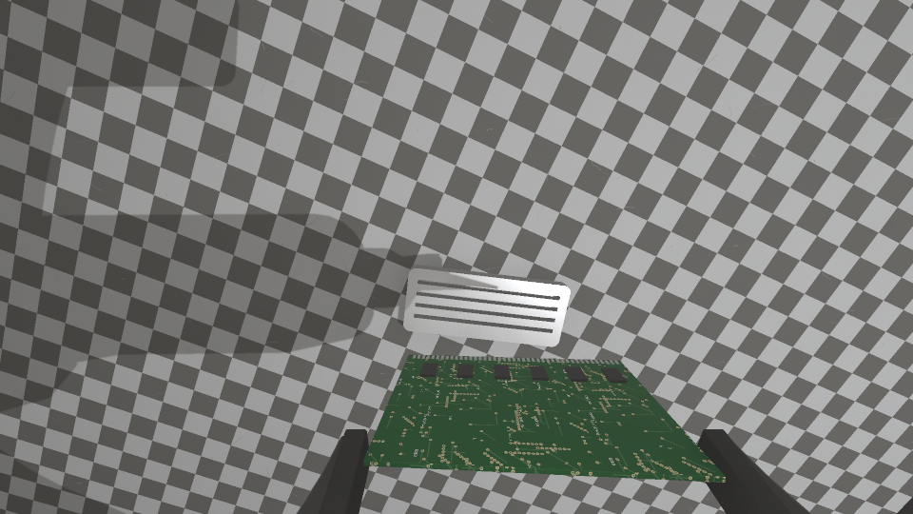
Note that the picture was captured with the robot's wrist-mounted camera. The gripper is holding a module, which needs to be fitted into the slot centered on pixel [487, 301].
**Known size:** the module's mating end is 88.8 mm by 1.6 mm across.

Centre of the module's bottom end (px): (512, 359)
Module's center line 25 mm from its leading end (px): (519, 388)
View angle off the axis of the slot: 23 degrees
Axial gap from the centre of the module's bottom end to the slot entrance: 76.7 mm
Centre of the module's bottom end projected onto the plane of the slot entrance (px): (490, 294)
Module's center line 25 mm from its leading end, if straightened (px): (524, 395)
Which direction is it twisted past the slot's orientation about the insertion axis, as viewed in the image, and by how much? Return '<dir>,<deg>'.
counterclockwise,8
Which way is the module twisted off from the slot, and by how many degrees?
Counterclockwise, 8°
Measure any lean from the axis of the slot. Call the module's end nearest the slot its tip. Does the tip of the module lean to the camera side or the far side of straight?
It leans to the far side, by 7°.
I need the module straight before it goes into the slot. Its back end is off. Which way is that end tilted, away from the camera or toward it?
Toward the camera.
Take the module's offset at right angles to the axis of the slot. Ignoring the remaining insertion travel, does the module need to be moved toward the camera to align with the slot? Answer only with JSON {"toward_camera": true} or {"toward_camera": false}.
{"toward_camera": false}
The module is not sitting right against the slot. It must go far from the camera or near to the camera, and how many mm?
Far from the camera, by 3.6 mm.
